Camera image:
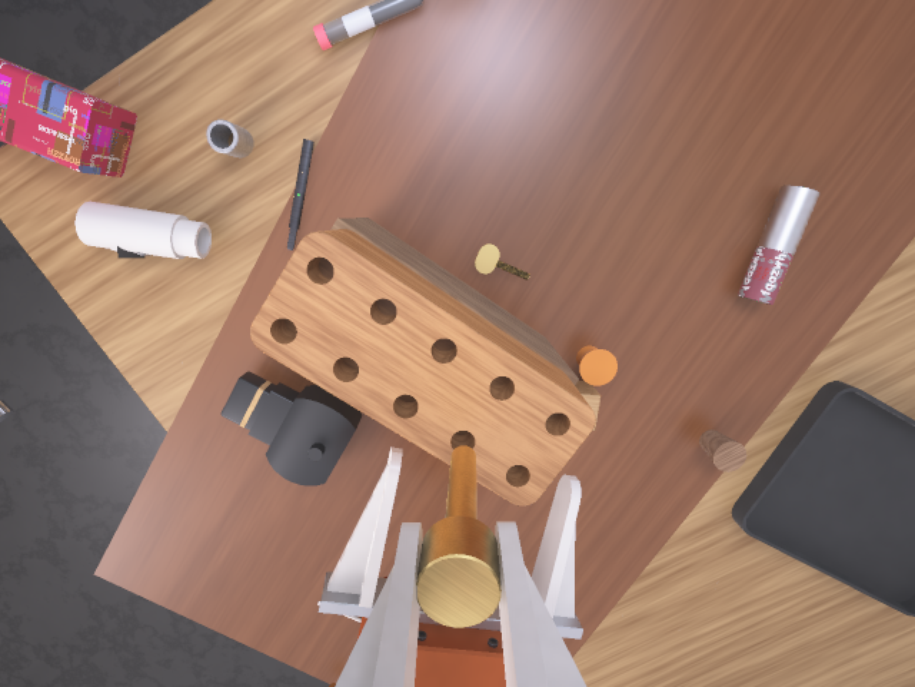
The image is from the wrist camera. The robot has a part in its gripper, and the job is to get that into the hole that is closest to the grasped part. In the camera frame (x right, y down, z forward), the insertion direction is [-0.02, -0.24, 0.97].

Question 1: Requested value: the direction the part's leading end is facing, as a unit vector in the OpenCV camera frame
[0.03, -0.24, 0.97]

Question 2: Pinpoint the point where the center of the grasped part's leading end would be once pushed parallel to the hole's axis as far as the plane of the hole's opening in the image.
x=462, y=435

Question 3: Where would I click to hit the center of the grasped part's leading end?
x=463, y=456

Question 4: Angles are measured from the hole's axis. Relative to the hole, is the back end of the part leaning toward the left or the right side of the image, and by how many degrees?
Toward the left side, 3 degrees

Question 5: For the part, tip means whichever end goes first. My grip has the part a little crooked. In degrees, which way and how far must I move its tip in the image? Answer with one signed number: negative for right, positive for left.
3°

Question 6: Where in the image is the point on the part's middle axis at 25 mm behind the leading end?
x=462, y=491

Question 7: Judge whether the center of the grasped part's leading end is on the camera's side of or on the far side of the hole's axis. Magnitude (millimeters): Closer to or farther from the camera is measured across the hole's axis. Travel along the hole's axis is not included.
3 mm to the camera's side

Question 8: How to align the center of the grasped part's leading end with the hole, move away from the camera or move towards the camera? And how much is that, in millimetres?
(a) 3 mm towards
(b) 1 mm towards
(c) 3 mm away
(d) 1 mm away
c

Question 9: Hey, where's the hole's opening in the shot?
x=463, y=442

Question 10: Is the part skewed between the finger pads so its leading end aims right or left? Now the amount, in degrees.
2 degrees right

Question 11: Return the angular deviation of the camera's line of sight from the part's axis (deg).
27

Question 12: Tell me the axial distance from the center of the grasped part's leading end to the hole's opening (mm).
18
